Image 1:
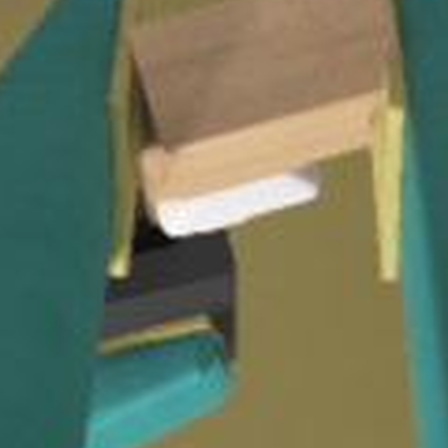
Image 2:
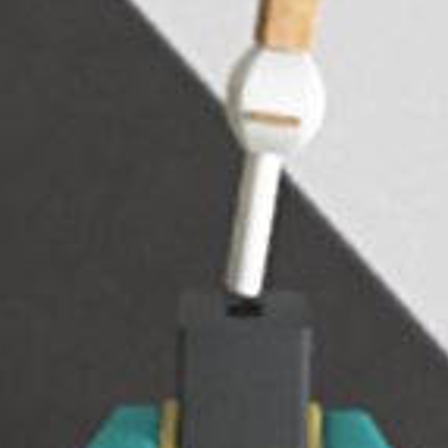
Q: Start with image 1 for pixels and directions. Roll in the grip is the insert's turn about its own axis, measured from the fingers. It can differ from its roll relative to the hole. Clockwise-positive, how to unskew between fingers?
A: +17.9°
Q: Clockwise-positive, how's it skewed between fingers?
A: -17.9°
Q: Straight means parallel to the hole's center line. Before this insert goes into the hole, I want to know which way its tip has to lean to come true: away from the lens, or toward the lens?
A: Toward the lens
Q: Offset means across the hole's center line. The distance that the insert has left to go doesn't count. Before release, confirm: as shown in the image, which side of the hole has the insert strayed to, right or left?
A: Right
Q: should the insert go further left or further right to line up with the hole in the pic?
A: further left
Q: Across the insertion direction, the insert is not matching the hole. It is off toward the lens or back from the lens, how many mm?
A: Back from the lens, 1 mm.
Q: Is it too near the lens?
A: No
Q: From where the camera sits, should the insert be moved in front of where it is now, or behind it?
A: in front
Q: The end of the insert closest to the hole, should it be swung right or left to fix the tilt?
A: It should be swung right.
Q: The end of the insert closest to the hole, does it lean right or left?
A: It leans left.
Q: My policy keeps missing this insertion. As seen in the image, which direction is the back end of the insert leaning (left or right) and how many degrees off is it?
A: Right, 3.5 degrees
